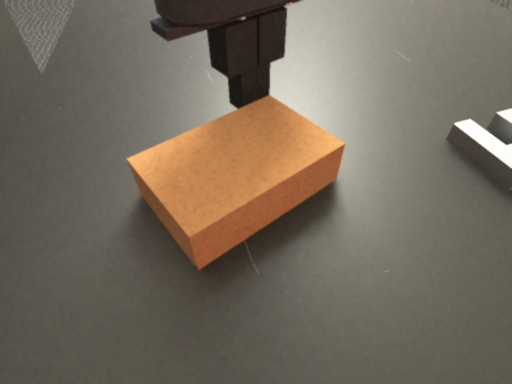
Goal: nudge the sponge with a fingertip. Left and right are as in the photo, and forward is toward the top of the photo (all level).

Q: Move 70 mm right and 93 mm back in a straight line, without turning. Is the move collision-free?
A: No
